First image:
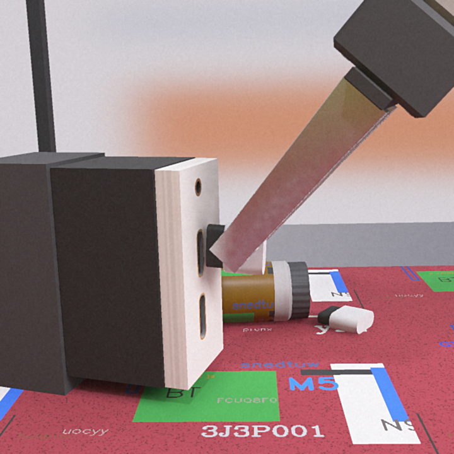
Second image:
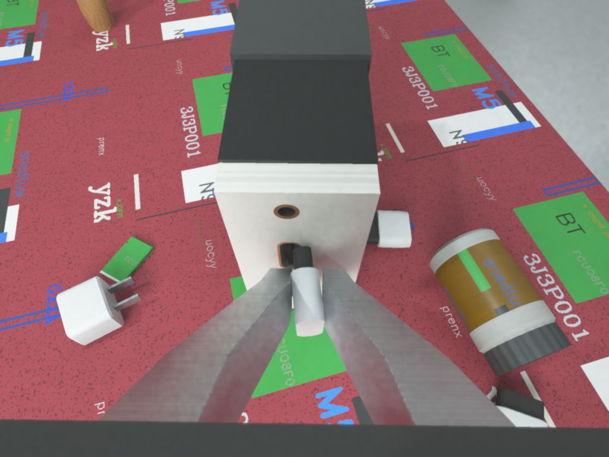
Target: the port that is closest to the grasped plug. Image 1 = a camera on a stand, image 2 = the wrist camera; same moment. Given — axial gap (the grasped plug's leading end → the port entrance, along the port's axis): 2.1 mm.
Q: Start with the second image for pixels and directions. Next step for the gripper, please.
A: Tilt the grasped plug's tail end 7° left and 3° towards the camera, pivoting on its leading end. Shift the grasped plug 5.2 mm left and 3.1 mm away from the camera. Then slide it straight in.
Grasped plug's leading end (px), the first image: [207, 245]
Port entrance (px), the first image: [200, 253]
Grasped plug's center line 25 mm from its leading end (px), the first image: [255, 249]
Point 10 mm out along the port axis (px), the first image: [218, 254]
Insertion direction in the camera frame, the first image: [-0.95, -0.04, 0.31]
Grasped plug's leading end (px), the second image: [302, 257]
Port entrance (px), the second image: [289, 256]
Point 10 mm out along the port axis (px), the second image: [289, 277]
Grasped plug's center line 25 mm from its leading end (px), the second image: [308, 316]
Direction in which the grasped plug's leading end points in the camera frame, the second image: [-0.10, -0.88, 0.47]
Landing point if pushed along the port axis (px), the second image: [302, 253]
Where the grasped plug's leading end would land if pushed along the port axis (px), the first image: [203, 245]
